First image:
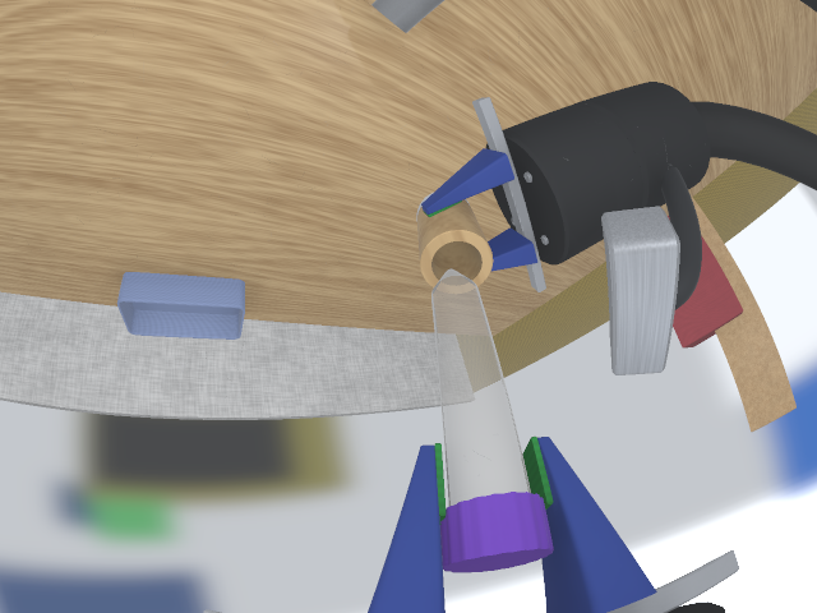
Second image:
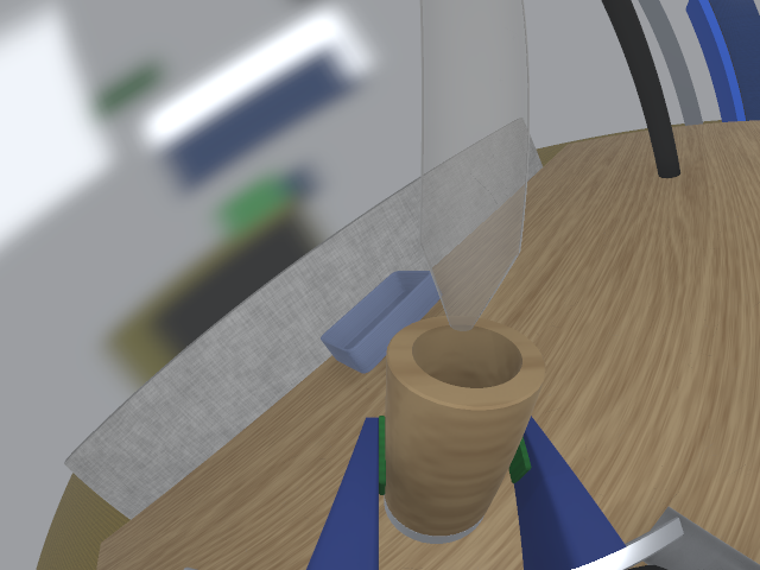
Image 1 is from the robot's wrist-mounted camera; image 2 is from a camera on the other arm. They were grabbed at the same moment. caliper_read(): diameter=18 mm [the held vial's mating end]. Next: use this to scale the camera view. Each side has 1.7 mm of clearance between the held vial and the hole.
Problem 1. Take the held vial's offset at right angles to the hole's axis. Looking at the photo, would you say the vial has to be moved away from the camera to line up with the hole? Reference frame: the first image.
No
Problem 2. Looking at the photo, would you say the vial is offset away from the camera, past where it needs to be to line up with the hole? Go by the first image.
Yes
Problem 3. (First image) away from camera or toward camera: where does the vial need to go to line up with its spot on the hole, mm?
toward camera, 1.5 mm
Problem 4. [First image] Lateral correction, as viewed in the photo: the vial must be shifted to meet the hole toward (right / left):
Right
